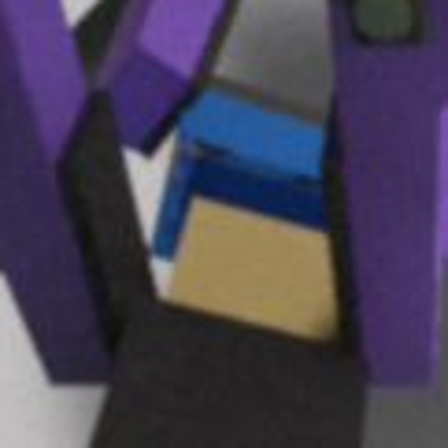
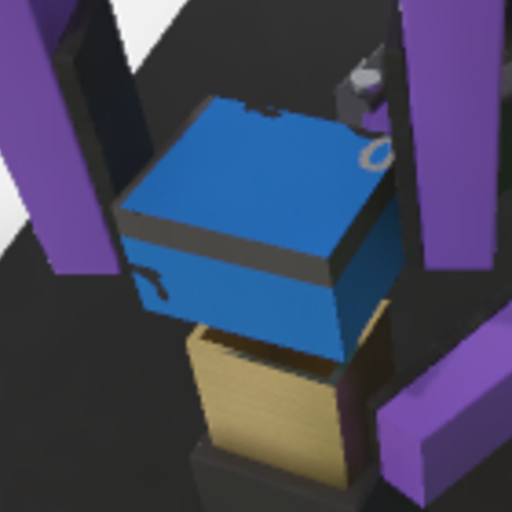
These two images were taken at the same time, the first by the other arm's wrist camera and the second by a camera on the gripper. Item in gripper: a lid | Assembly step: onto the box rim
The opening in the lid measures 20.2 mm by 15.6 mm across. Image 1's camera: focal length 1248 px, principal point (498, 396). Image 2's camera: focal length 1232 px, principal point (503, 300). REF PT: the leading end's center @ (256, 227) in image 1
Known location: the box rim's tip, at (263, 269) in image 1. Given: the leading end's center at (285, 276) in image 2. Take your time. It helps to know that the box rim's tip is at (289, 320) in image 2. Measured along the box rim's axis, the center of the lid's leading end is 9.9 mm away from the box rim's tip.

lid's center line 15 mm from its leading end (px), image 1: (275, 162)
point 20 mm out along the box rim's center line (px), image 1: (284, 174)
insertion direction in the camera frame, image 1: [0.00, 0.69, -0.72]
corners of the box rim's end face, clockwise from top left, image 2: (248, 259), (388, 300), (333, 387), (185, 341)
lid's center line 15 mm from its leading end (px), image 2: (263, 172)
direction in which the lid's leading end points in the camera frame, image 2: [0.02, 0.70, 0.71]
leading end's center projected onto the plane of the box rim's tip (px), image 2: (295, 335)
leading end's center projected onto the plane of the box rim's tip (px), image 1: (245, 276)
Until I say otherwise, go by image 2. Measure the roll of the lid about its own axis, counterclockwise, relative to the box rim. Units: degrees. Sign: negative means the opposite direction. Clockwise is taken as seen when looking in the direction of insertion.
1
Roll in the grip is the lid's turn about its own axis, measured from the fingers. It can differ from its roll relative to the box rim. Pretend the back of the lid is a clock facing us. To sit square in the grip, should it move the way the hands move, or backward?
It should move backward, 20°.
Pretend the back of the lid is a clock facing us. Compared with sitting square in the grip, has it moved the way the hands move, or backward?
It has moved the way the hands move, 20°.
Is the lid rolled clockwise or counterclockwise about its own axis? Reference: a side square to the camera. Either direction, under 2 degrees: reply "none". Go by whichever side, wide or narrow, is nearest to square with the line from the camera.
clockwise
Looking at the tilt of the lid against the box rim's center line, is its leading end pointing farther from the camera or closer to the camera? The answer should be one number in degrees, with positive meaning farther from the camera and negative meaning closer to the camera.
-1
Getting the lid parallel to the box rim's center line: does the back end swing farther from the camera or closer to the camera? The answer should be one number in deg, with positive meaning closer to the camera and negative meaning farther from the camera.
1
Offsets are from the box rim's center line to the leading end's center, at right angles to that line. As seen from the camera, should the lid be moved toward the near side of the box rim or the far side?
far
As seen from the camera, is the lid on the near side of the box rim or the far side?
near
